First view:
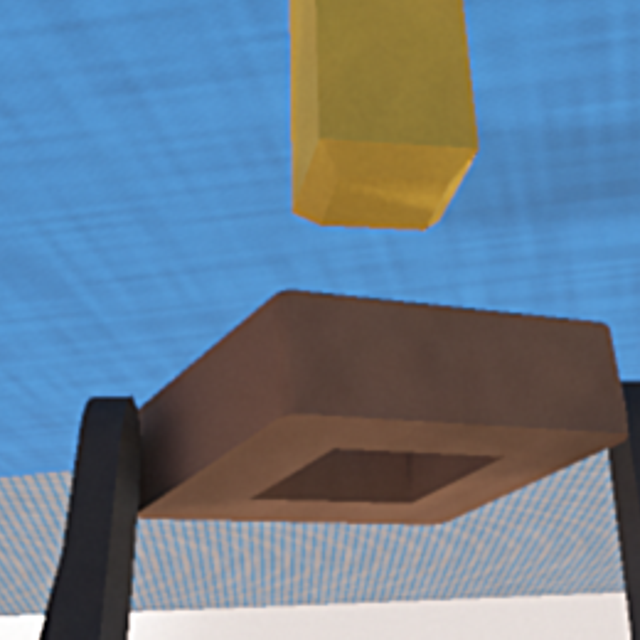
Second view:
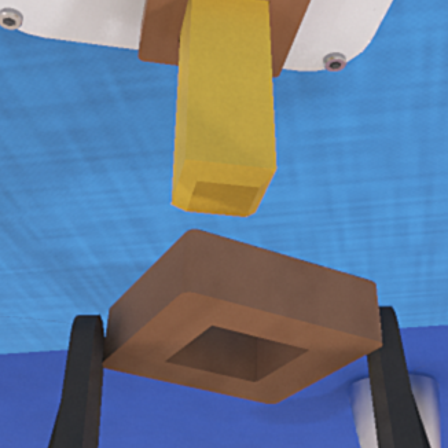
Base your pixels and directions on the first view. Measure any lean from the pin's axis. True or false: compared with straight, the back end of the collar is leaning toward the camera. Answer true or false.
false

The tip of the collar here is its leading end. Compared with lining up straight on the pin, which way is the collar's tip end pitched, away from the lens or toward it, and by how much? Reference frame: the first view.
Toward the lens, 3°

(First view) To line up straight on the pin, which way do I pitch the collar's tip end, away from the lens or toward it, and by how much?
Away from the lens, 3°

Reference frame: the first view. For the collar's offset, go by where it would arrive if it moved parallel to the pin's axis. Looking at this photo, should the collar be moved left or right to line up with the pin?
It should be moved right.

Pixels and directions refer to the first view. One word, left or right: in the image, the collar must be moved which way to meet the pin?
right

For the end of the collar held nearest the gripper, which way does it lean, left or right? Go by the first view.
right

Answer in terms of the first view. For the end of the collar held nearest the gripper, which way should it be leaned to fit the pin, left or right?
left

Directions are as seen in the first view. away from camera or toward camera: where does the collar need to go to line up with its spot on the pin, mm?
away from camera, 1 mm

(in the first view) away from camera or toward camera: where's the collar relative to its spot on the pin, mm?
toward camera, 1 mm

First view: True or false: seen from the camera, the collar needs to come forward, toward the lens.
False
